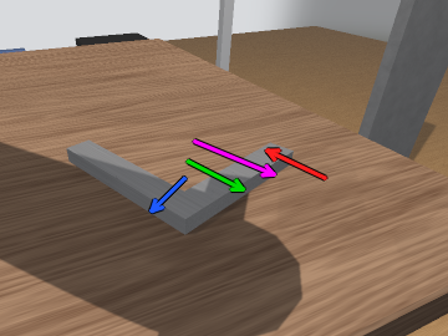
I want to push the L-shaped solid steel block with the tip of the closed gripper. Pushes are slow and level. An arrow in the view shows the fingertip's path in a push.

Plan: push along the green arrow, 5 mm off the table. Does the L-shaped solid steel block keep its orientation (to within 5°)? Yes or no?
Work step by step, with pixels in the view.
The push goes from (188, 161) to (242, 189).
In the view, it goes mostly right.
The center of mass is at (179, 178).
The push's line passes above the center of mass.
Pushing right, above the center of mass, turns it clockwise.
Answer: No
